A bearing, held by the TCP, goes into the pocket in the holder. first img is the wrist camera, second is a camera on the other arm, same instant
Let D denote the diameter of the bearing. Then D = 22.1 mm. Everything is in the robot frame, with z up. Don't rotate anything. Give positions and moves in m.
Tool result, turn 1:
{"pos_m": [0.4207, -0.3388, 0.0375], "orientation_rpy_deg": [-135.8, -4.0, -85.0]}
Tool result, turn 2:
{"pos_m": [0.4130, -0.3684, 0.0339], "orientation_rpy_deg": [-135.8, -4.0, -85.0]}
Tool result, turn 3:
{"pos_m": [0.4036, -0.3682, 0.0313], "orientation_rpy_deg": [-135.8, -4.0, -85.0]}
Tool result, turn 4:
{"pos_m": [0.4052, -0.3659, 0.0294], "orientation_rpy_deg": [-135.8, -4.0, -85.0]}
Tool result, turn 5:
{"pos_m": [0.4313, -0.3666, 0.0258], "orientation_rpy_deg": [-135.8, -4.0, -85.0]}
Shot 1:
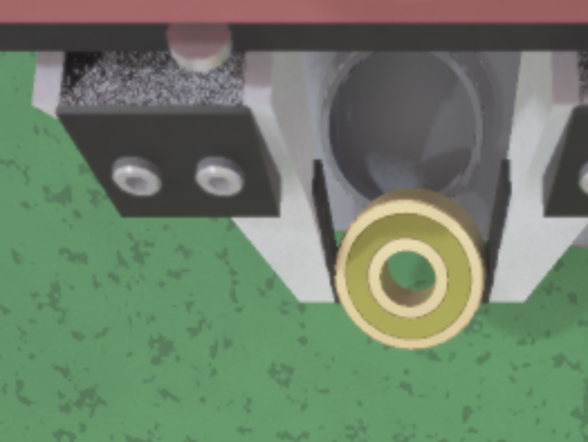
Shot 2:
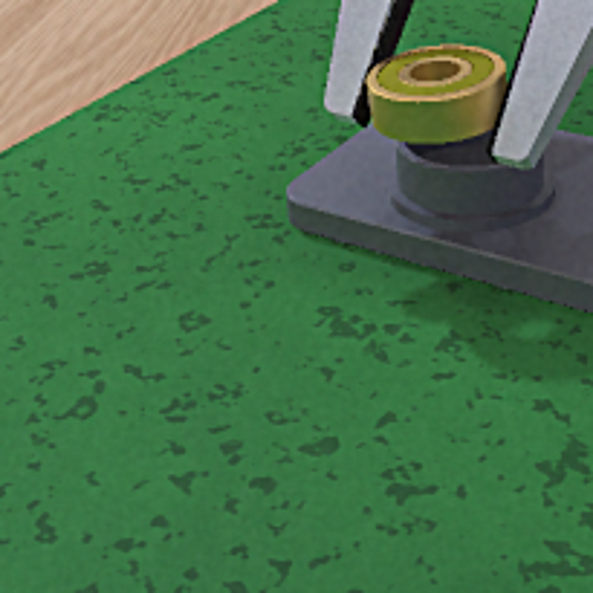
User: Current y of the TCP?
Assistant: -0.3666 m
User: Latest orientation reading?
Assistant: [-135.8, -4.0, -85.0]
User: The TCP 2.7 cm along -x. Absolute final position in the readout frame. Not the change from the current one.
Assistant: [0.4043, -0.3666, 0.0258]
